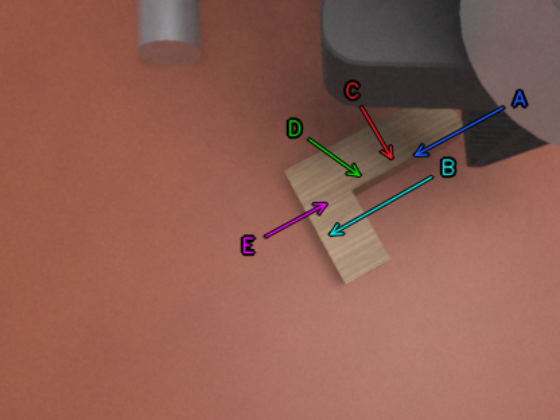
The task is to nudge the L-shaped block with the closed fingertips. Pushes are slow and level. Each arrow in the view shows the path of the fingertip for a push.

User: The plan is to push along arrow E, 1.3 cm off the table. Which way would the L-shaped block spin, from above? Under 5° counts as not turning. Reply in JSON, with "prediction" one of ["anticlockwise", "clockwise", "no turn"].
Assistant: {"prediction": "no turn"}
